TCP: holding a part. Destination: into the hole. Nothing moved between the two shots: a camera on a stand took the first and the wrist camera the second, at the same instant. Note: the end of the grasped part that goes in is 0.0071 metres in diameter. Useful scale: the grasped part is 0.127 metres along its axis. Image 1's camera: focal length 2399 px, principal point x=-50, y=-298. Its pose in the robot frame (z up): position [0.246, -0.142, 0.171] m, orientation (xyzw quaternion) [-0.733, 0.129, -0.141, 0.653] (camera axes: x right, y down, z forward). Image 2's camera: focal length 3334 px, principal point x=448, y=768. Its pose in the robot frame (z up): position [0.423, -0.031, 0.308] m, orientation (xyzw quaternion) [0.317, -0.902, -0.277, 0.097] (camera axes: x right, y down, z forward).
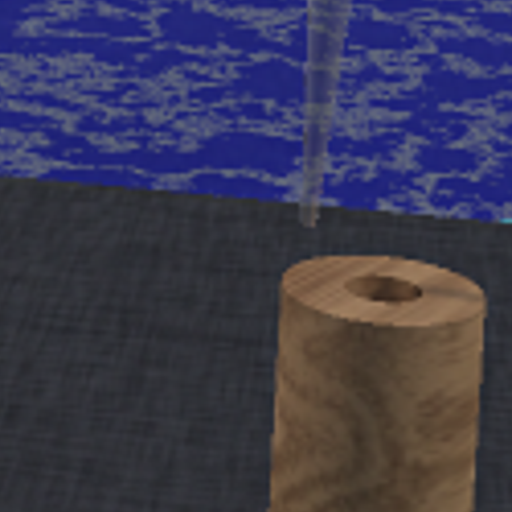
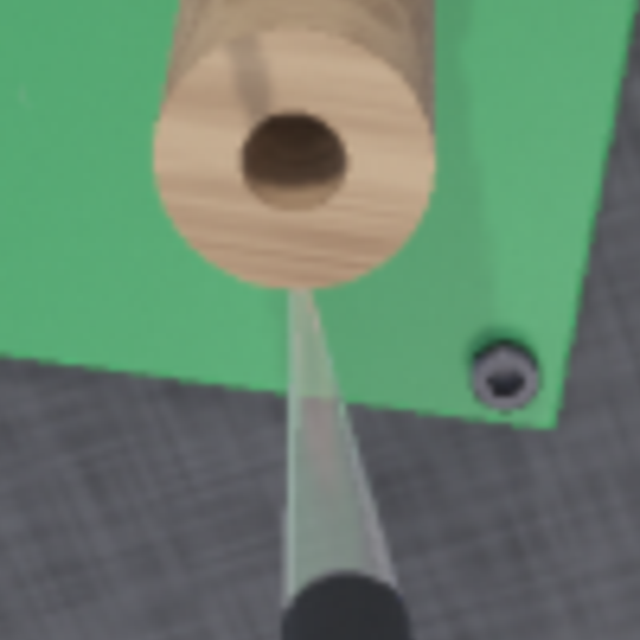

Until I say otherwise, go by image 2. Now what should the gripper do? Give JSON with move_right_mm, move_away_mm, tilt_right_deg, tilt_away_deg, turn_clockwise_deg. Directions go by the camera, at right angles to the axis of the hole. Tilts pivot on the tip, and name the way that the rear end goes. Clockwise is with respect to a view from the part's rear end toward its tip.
{"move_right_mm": -1.4, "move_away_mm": -7.7, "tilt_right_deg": -5, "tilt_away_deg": 5, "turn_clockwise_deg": 0}
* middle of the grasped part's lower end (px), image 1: x=308, y=224
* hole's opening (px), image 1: x=382, y=288
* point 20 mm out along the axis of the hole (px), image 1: x=394, y=86
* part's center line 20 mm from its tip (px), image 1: x=326, y=31
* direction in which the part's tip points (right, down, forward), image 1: [-0.06, 0.97, 0.22]
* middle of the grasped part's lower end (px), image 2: x=301, y=295
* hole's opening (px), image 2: x=294, y=162
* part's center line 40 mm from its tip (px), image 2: x=335, y=549
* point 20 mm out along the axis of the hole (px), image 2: x=282, y=289
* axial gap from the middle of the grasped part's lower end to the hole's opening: 5 mm
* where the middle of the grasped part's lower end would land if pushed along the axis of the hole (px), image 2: x=304, y=264
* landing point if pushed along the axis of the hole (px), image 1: x=305, y=274

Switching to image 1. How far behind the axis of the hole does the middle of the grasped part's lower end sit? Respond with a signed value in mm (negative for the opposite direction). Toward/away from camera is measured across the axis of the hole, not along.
2

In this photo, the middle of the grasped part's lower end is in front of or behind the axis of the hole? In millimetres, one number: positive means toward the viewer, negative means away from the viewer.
-2
